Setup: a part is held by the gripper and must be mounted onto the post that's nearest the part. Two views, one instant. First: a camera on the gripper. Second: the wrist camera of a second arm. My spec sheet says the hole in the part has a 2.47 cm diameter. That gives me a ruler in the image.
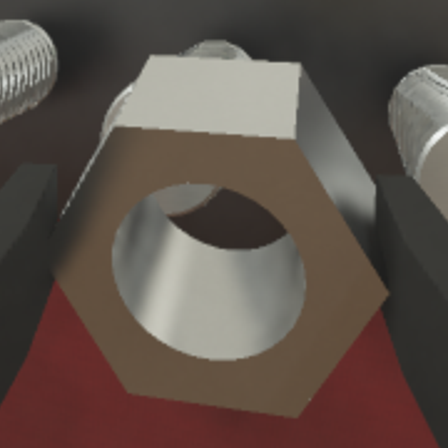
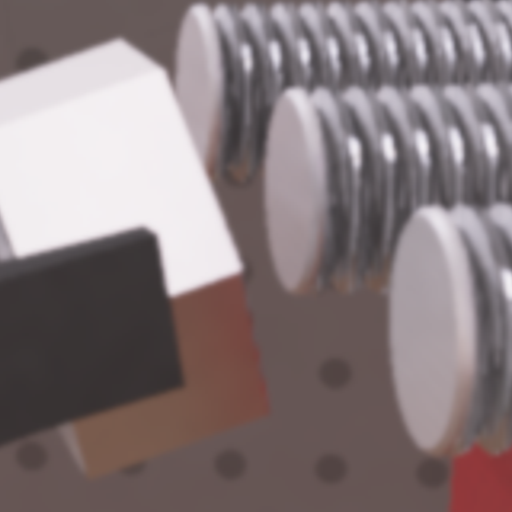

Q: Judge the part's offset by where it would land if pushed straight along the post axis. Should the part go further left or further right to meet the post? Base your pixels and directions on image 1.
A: left
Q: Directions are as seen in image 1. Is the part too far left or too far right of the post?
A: right
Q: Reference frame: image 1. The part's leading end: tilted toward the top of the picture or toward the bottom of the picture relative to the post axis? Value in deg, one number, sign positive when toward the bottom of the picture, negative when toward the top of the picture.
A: -17.9
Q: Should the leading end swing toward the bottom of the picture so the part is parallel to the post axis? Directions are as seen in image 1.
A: yes
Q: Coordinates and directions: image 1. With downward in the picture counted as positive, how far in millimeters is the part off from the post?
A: +1 mm
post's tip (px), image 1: (163, 146)
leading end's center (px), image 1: (227, 177)
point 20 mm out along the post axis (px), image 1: (132, 179)
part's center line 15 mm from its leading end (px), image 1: (212, 244)
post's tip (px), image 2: (287, 192)
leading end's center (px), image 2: (195, 223)
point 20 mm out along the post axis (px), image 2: (111, 198)
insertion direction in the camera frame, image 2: [0.99, -0.04, 0.13]
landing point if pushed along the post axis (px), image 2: (316, 219)
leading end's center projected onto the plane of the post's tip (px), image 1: (238, 155)
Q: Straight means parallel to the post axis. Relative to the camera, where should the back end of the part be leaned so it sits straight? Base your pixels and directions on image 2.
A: Toward the camera
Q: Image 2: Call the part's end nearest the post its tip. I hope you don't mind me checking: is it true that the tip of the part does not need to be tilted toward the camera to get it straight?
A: Yes
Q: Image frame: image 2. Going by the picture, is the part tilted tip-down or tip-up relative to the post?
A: tip-up
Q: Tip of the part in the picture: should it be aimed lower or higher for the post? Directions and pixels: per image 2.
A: lower
